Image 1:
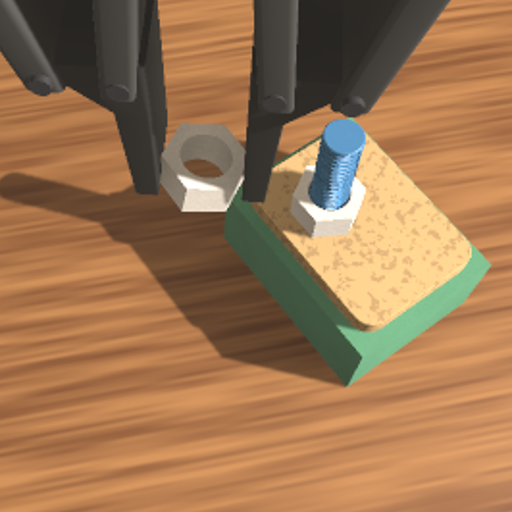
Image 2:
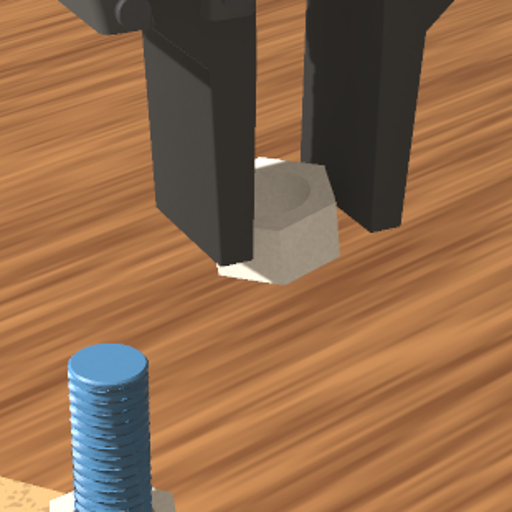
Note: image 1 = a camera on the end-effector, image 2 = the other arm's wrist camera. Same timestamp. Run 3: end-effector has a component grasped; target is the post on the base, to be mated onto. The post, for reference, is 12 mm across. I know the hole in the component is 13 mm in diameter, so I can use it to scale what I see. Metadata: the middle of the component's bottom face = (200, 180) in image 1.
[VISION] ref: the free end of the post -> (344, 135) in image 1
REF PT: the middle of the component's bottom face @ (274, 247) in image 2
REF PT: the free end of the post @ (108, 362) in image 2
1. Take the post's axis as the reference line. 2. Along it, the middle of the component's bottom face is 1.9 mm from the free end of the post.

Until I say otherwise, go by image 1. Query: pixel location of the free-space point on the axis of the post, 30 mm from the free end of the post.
(365, 57)
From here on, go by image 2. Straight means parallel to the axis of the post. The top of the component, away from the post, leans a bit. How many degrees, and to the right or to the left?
7° to the left
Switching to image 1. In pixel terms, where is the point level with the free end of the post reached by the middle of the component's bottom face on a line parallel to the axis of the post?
(200, 184)
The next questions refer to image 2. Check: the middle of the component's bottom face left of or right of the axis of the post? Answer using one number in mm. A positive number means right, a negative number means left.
+25.2
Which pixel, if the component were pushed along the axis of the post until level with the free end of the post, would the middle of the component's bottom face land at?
(274, 258)
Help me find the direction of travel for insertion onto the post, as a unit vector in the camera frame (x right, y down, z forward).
[-0.02, 0.82, 0.57]
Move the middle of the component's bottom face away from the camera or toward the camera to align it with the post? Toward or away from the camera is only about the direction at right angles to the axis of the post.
Toward
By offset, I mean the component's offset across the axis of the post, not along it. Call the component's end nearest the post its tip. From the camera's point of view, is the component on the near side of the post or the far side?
The far side.
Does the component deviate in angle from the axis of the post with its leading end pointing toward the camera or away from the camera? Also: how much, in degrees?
Away, 6°
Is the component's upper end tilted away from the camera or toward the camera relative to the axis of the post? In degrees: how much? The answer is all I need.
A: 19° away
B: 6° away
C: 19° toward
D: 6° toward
D
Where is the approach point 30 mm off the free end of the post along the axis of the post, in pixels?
(101, 169)
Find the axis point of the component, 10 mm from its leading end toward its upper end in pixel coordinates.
(269, 194)
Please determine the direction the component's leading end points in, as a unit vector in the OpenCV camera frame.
[0.10, 0.75, 0.66]
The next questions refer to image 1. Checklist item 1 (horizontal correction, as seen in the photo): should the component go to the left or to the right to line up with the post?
Right
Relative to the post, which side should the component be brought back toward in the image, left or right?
Right
